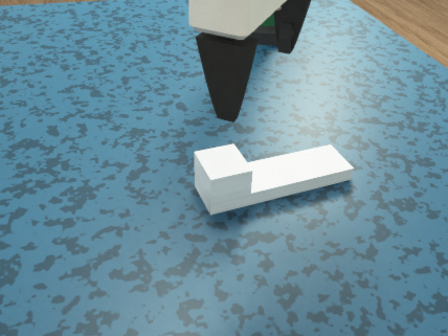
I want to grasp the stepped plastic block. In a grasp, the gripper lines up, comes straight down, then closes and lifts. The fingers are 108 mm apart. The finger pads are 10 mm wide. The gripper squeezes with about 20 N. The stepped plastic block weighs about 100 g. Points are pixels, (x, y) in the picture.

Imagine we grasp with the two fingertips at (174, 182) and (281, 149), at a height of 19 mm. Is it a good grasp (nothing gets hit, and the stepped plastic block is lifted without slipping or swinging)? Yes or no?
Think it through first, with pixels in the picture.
Way in: clear.
The fingers overlap it by 19 mm from their tips.
Width at the pads: 37 mm
Once gripped, the pads press on it head-on.
Weight: about 100 g
Center of mass: (259, 175), 35 mm horizontally from the middle of where it's gripped
The pads can hold that.
Answer: Yes
